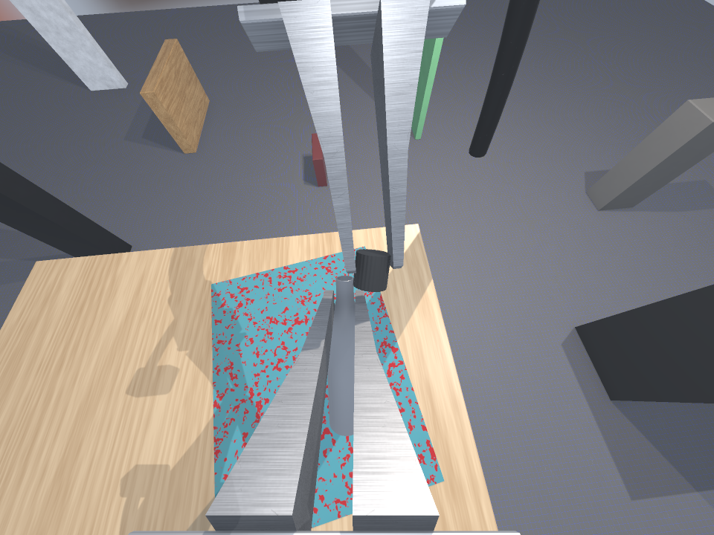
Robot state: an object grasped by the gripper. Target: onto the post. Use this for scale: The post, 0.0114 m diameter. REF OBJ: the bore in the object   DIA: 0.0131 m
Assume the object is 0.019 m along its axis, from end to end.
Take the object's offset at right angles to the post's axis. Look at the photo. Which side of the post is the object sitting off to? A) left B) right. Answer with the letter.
B

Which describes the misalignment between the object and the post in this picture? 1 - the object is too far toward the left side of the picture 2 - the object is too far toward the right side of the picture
2

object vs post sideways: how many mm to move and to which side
14.8 mm, left

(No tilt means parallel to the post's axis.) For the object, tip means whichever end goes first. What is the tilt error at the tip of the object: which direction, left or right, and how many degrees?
Left, 6°

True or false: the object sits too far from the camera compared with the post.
False
